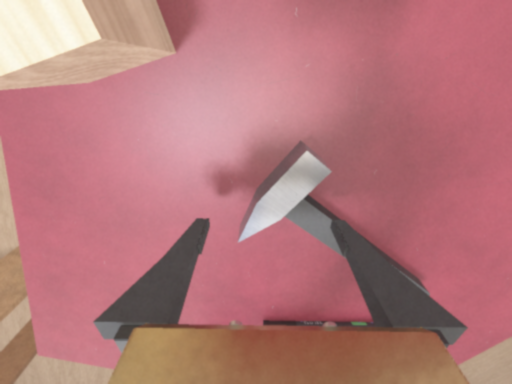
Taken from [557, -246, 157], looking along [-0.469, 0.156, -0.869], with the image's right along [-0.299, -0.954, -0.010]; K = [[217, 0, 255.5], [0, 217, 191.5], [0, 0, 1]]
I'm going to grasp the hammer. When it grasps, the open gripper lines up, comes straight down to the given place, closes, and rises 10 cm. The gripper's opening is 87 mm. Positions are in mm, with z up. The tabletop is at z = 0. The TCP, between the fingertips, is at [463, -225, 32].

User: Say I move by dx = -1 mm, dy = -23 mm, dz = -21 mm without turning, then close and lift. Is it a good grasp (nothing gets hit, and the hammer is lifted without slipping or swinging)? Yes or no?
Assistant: Yes
